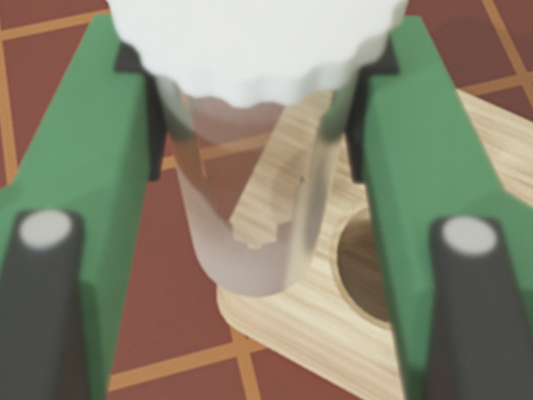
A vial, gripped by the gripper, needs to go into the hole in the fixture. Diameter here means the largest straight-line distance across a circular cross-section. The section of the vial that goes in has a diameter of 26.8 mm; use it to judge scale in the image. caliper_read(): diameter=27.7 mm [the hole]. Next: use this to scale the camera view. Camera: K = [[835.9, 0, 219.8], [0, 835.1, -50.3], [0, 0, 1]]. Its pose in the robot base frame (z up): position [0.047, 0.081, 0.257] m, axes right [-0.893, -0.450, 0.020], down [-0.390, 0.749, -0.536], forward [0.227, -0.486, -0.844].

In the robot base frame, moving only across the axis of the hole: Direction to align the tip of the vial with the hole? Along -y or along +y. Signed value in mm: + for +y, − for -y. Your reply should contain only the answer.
-14.2
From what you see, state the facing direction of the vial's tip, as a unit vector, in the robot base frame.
[-0.06, 0.00, -1.00]
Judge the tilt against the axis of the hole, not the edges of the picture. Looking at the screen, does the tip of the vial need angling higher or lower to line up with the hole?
Higher
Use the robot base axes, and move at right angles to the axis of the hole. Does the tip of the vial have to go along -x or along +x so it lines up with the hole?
-x
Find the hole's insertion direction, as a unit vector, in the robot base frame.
[0.00, 0.00, -1.00]
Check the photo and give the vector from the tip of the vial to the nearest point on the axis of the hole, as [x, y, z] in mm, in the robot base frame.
[-31.0, -14.2, 0.0]
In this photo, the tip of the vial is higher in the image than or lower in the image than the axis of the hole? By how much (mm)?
higher, 1.3 mm
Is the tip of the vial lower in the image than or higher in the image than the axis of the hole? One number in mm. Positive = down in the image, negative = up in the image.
-1.3
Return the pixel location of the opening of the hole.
(396, 259)
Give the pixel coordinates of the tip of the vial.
(255, 232)
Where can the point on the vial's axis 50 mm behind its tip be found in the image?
(255, 147)
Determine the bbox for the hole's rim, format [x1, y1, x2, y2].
[337, 200, 456, 323]
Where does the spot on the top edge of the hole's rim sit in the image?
(390, 199)
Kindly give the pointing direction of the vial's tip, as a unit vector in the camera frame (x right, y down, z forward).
[0.03, 0.56, 0.83]
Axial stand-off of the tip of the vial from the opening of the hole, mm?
19.1 mm
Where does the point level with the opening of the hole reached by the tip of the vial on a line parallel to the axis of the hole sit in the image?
(250, 253)
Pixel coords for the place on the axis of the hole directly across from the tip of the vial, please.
(414, 239)
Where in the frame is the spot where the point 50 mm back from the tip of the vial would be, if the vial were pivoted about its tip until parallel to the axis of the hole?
(272, 155)
